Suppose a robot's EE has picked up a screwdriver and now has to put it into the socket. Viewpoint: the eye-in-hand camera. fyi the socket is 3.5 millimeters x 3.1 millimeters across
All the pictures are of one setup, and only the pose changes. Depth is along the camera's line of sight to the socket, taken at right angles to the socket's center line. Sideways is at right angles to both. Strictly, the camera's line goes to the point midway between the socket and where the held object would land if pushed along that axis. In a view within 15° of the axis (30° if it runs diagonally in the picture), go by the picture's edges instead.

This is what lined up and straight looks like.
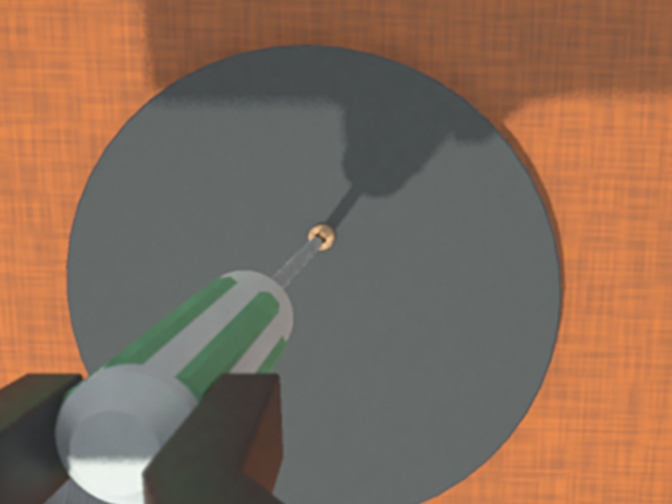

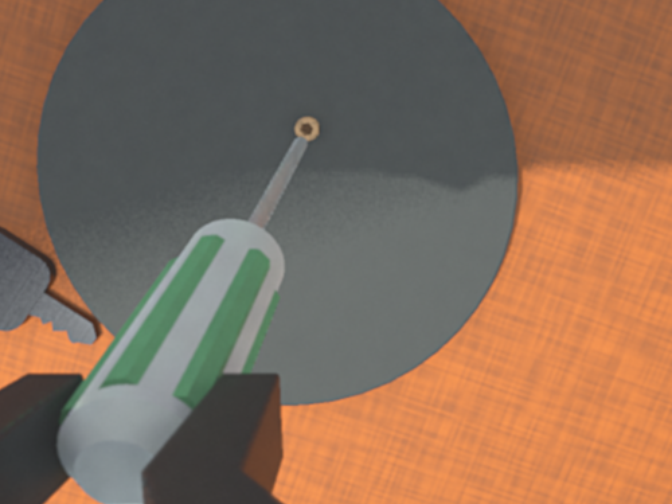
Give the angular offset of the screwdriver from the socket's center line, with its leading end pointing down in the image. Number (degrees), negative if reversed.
-14
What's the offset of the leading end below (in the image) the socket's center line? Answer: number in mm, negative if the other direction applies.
1.5
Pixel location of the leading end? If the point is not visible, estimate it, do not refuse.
(301, 142)
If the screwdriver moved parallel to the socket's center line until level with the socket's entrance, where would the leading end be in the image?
(315, 135)

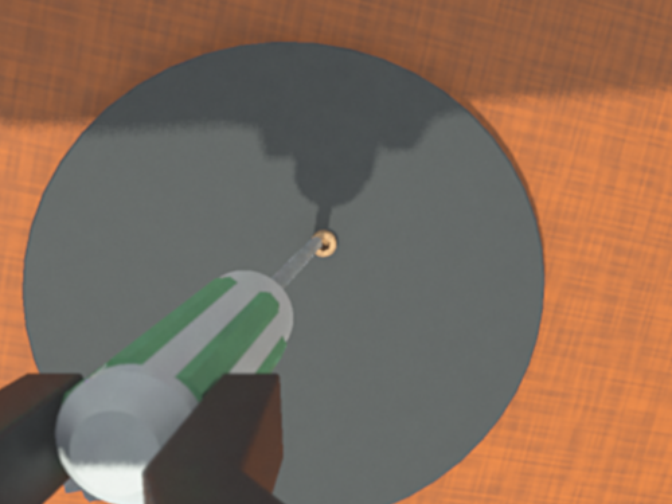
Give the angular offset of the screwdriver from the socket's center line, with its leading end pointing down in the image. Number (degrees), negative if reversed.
3
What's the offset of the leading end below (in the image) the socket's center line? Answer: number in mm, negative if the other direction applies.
-0.8
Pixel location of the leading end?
(316, 242)
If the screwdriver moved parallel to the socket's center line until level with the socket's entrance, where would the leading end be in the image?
(316, 242)

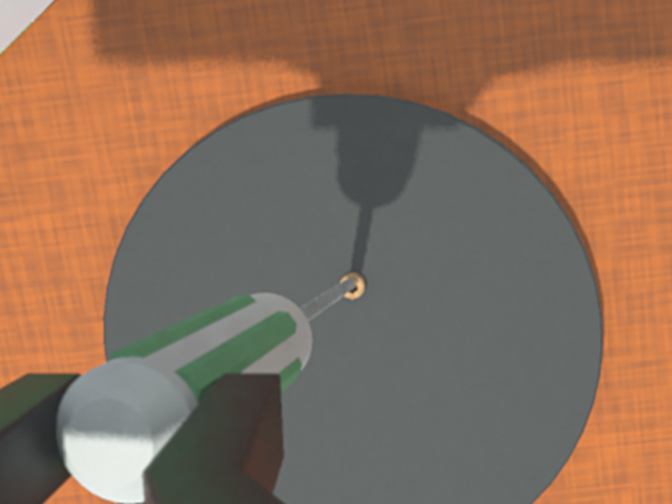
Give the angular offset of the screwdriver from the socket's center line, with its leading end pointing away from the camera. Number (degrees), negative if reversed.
3
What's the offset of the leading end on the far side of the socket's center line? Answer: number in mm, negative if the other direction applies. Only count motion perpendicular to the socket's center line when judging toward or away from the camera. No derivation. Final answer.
-1.3
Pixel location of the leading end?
(350, 283)
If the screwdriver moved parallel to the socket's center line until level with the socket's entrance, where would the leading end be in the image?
(351, 281)

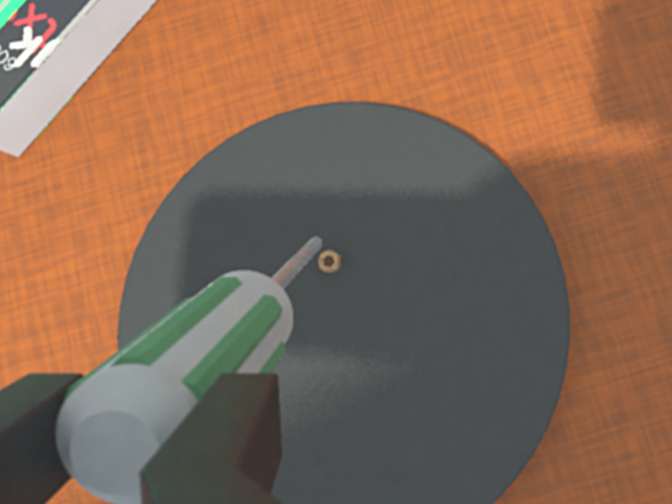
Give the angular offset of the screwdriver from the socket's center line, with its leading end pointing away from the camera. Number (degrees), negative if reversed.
13
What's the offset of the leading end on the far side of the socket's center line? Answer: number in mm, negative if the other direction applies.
-2.8
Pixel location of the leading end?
(316, 242)
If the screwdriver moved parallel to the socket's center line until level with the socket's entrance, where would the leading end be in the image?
(342, 255)

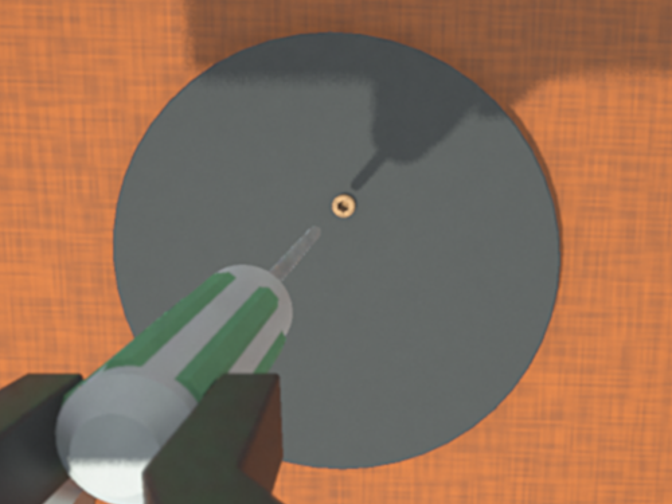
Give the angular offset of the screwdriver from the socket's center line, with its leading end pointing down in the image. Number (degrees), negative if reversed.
-2
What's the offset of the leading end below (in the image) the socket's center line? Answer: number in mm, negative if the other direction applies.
2.0
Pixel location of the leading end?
(315, 231)
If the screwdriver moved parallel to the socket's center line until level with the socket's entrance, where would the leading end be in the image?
(334, 213)

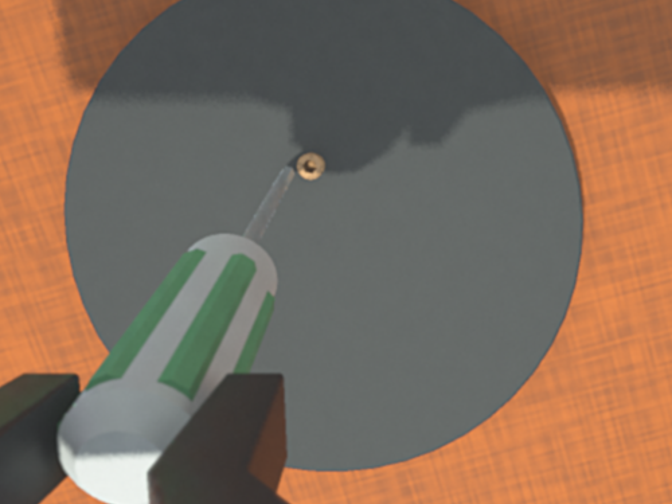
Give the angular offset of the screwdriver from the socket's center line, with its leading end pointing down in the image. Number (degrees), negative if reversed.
-11
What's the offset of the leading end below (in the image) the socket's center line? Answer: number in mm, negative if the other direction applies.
1.2
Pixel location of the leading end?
(288, 172)
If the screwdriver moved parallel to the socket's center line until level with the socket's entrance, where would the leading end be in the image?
(289, 171)

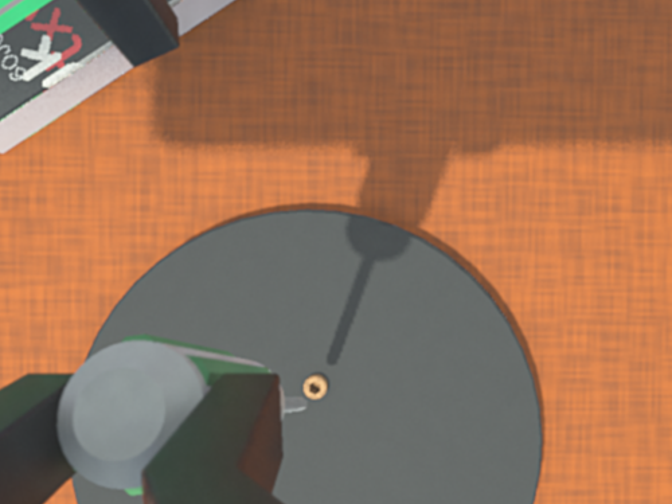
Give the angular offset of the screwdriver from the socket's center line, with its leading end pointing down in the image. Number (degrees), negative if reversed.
15
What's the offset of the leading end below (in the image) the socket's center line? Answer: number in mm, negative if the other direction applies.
-1.0
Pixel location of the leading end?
(301, 403)
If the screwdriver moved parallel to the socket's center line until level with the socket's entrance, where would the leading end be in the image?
(314, 384)
